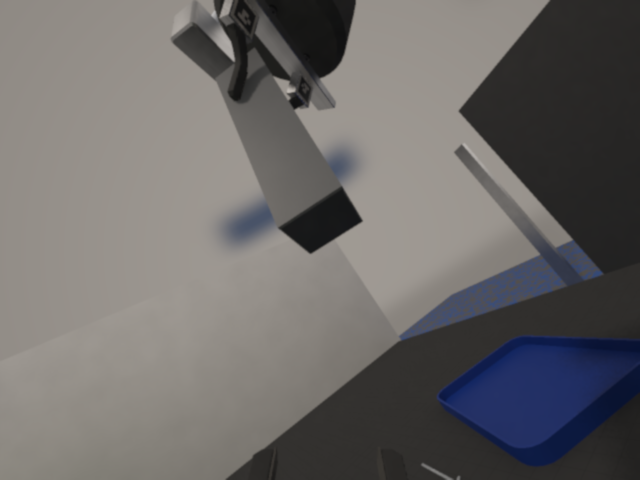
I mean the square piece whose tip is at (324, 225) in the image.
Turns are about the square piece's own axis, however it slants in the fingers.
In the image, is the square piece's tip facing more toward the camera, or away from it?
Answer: Toward
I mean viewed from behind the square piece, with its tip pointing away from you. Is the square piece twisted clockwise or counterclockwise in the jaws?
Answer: Counterclockwise
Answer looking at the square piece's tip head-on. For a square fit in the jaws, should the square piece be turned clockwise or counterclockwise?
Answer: Counterclockwise
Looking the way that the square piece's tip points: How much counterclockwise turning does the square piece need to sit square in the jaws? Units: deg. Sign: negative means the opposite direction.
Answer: -10
